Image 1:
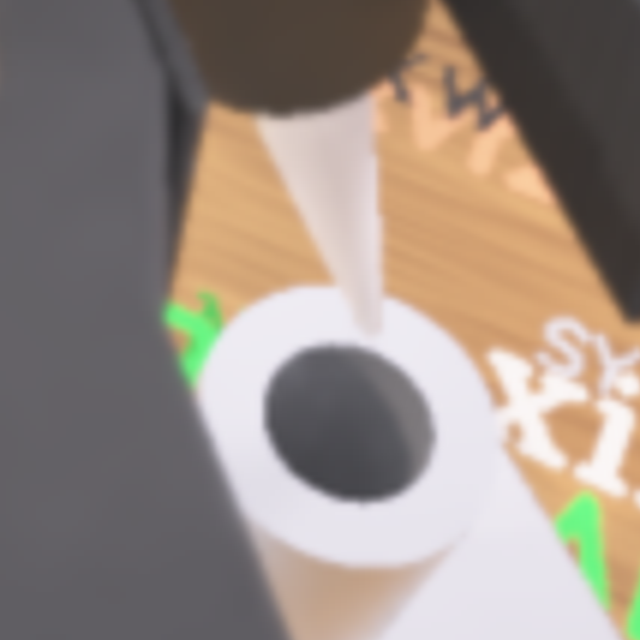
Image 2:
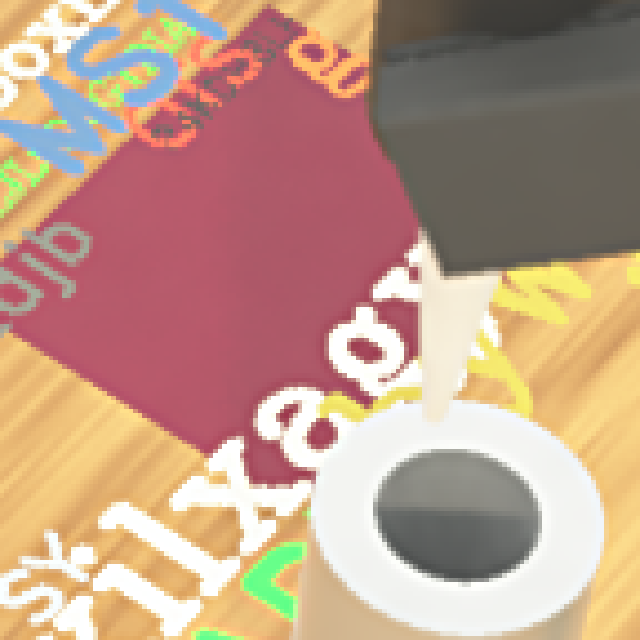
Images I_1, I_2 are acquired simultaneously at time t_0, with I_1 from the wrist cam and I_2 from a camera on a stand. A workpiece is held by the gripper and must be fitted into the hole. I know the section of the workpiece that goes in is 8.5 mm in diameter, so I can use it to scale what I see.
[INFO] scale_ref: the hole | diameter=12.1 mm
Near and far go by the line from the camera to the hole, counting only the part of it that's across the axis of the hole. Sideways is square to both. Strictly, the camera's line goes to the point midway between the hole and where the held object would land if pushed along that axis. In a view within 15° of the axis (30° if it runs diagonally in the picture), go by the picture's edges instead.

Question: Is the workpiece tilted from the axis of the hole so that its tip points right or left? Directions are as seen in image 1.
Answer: Right

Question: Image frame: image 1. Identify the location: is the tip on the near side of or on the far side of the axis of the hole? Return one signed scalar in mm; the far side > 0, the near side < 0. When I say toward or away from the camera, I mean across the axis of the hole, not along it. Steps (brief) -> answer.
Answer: Image 1: tip at [370, 326], hole at [348, 421]
Image 2: tip at [433, 413], hole at [457, 514]
Let g be the gap along the axis, d the offset away from image 1's camera, and s the offset to the right in image 1
s ≈ -1.9 mm
In image 1 it looks 6.5 mm out along the axis: 0.4 g + 0.92 d + 0.01 s = 6.5
In image 2 it looks 6.6 mm out along the axis: 0.61 g + 0.44 d + 0.66 s = 6.6
Solving: g = 11.3 mm, d = 2.2 mm
=> +2.2

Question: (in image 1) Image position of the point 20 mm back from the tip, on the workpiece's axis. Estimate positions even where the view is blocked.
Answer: [340, 213]

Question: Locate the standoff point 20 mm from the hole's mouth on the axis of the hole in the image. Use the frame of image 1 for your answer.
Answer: [409, 318]

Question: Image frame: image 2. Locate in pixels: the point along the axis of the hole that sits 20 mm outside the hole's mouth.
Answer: [489, 338]

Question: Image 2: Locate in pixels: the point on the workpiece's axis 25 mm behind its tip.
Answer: [460, 270]

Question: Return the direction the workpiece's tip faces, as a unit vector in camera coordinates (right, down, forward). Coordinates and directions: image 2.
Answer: [0.05, 0.43, 0.90]

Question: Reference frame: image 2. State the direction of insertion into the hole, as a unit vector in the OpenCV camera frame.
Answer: [-0.01, 0.67, 0.74]

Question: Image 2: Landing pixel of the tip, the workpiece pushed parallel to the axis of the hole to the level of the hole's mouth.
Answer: [417, 510]

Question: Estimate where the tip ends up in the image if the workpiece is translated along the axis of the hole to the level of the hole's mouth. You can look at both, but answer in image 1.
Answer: [338, 383]
